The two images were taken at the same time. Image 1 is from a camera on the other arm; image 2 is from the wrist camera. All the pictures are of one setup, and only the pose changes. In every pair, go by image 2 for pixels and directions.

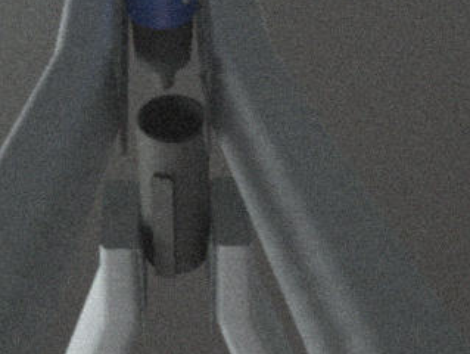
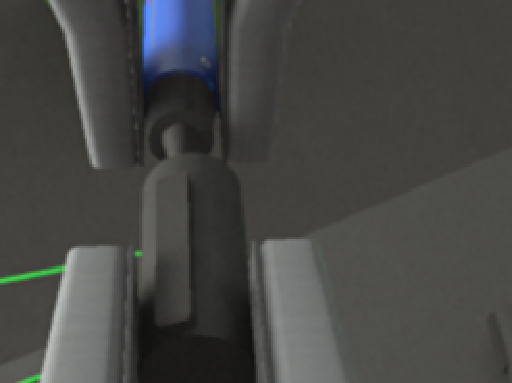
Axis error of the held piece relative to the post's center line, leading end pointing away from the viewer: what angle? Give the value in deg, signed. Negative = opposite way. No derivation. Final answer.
0
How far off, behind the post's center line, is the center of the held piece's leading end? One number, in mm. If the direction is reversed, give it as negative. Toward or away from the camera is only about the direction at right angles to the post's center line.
-0.2
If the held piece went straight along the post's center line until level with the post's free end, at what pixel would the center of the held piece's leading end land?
[191, 162]
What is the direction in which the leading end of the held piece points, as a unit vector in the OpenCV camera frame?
[0.01, -0.68, 0.73]

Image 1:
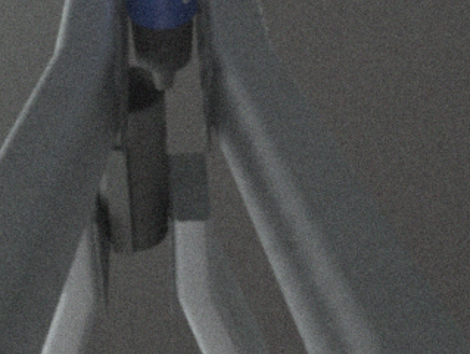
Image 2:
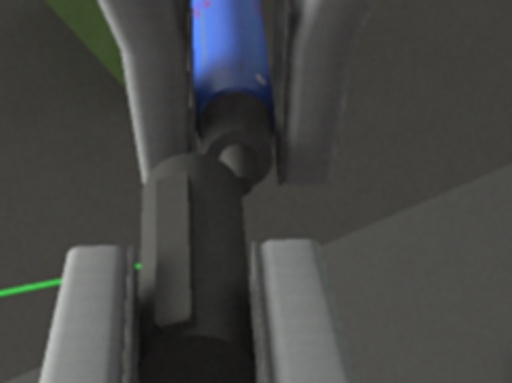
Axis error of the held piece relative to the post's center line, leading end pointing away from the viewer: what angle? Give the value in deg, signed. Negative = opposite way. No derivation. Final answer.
0
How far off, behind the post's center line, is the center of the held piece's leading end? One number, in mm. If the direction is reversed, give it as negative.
0.0
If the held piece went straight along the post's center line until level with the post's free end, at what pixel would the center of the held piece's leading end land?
[191, 190]
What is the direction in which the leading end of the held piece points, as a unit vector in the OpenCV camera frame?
[0.01, -0.68, 0.74]

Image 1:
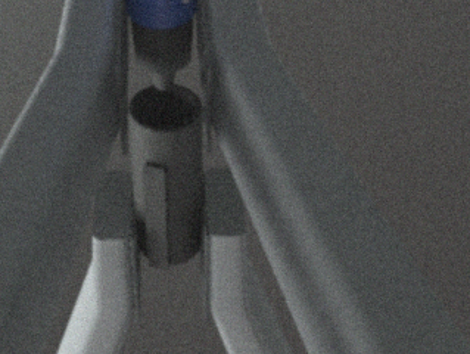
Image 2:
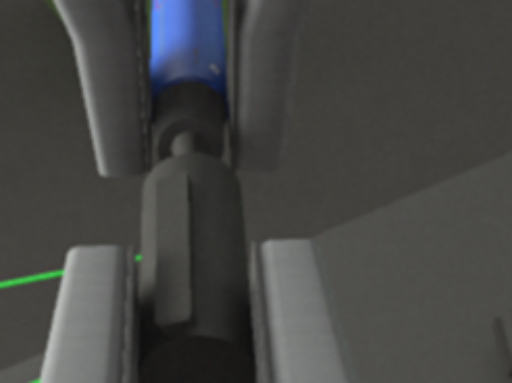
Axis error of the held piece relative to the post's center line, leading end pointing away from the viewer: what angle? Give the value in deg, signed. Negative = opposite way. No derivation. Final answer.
0
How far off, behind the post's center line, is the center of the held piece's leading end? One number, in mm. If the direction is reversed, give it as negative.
0.0
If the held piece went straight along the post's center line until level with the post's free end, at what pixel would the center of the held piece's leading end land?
[191, 173]
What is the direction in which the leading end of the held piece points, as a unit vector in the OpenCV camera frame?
[0.01, -0.68, 0.73]

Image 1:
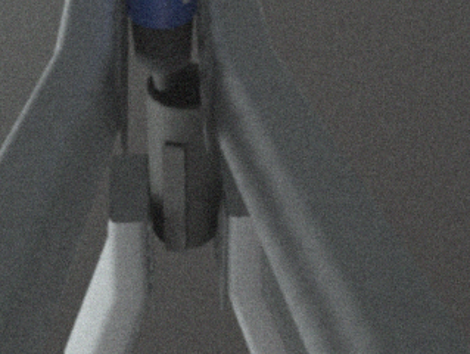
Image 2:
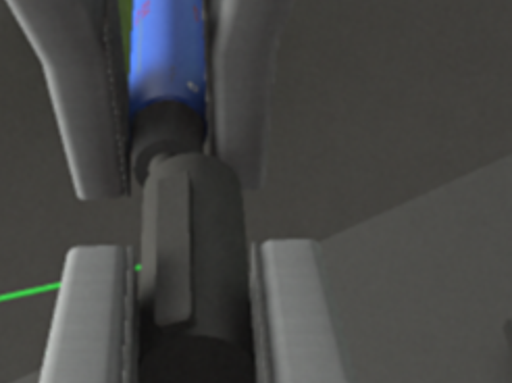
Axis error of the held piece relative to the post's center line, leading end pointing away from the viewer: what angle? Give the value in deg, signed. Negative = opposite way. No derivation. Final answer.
0
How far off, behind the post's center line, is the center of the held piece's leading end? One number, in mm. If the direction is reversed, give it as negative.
-0.2
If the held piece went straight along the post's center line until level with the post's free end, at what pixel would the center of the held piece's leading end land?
[192, 194]
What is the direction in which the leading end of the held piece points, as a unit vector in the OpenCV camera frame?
[0.02, -0.68, 0.74]

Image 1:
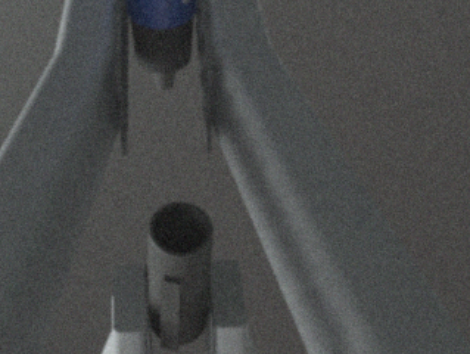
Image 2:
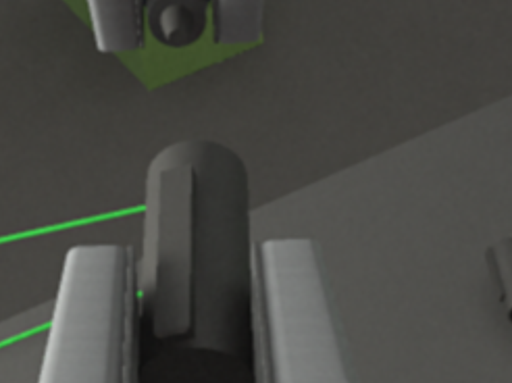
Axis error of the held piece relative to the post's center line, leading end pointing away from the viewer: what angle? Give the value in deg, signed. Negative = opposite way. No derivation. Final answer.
-6
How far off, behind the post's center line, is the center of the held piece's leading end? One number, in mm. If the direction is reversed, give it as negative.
0.6
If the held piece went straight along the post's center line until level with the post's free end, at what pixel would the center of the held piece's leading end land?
[192, 41]
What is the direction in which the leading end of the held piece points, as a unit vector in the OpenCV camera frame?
[0.03, -0.75, 0.66]

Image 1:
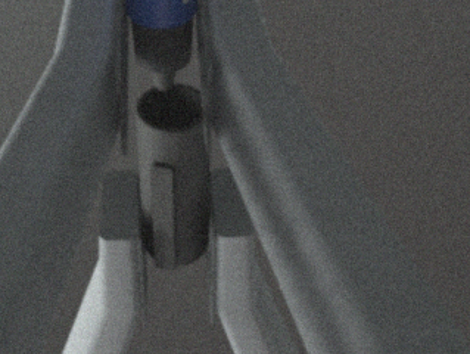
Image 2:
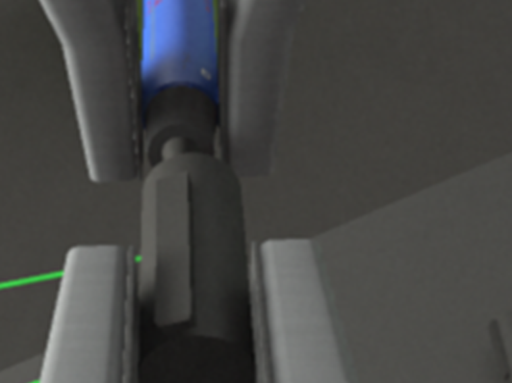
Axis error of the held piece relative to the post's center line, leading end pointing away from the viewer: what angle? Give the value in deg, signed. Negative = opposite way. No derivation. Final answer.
0
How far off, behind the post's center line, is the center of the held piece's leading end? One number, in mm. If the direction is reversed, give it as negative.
-0.6
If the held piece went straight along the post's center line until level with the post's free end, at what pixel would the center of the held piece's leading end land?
[191, 174]
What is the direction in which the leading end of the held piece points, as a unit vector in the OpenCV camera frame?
[0.01, -0.68, 0.73]
